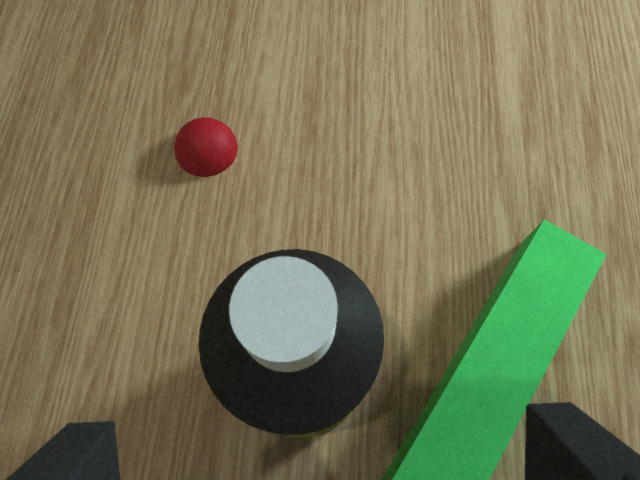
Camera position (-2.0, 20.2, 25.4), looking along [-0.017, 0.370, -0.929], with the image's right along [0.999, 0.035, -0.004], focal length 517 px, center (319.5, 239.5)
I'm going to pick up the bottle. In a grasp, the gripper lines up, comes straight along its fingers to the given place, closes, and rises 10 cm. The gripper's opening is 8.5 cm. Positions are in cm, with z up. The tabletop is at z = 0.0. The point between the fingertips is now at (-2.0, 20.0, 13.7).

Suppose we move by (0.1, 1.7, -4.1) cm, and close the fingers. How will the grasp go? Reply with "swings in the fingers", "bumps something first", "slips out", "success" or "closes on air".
slips out
